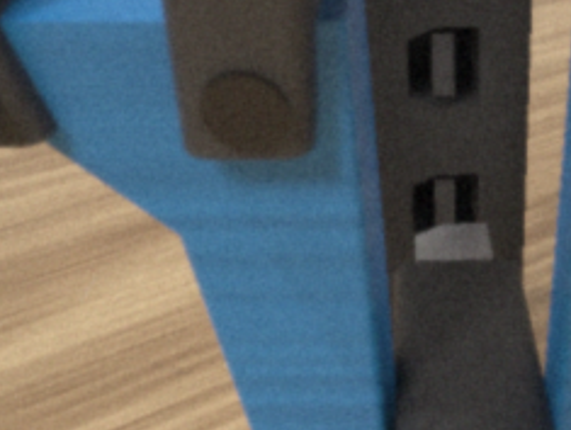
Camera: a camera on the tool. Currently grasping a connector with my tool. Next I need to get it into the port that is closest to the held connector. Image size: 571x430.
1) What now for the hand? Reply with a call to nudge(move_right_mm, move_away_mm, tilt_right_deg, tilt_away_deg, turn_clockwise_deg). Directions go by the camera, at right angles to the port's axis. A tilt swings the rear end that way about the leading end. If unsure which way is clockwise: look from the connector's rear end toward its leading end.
nudge(0.0, 0.1, 0, 0, 0)
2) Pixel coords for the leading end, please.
[451, 258]
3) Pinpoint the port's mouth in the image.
[445, 209]
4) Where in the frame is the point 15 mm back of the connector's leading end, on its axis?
[459, 332]
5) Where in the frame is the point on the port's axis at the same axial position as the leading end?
[451, 259]
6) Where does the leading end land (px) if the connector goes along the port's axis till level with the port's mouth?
[445, 208]
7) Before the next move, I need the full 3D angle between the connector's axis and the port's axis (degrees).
0
